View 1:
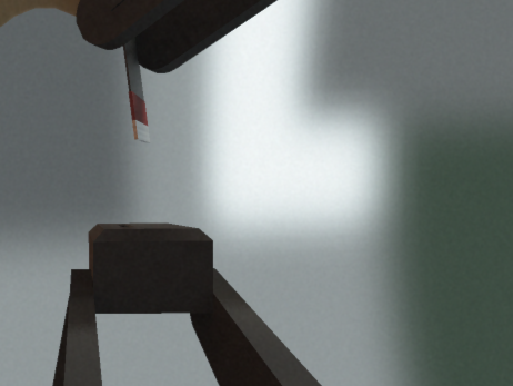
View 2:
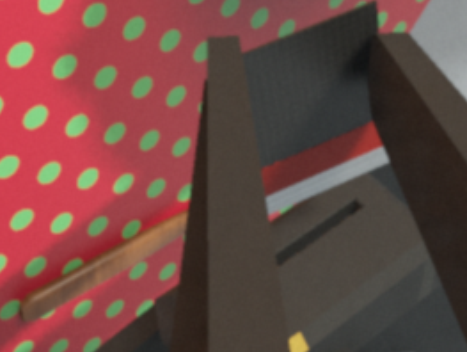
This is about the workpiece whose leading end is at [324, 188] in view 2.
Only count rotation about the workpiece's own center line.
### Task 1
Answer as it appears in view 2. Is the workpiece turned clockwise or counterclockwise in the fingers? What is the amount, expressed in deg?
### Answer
counterclockwise, 21°
